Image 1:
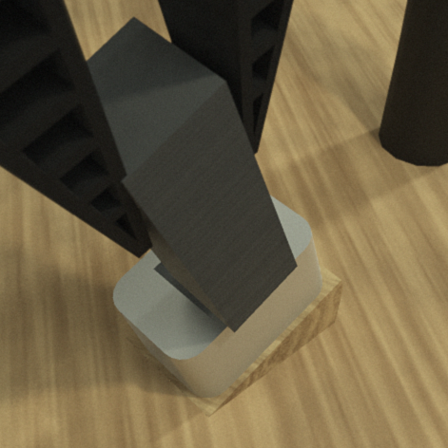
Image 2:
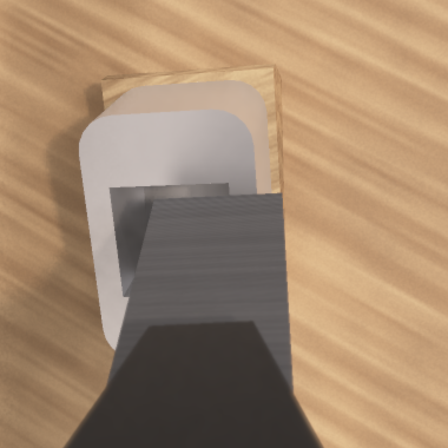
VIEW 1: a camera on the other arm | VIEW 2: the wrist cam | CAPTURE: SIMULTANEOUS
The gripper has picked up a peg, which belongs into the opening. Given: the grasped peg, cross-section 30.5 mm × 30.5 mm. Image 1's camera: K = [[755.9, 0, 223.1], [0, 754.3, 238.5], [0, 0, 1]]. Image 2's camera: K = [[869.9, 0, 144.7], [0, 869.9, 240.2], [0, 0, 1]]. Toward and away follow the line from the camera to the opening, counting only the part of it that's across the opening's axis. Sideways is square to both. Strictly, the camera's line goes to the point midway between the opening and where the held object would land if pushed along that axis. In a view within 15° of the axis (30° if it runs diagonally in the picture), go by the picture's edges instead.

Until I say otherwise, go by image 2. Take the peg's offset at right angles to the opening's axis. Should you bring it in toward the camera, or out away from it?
Out away from it
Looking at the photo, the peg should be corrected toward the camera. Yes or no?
No
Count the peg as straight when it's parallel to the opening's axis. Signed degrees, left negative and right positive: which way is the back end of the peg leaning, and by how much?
+7°
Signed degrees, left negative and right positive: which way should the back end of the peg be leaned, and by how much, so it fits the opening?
-7°
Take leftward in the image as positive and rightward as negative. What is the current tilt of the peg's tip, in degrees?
7°
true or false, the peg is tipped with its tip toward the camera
true
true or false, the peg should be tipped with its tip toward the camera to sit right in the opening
false
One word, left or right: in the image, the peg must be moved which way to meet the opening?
left
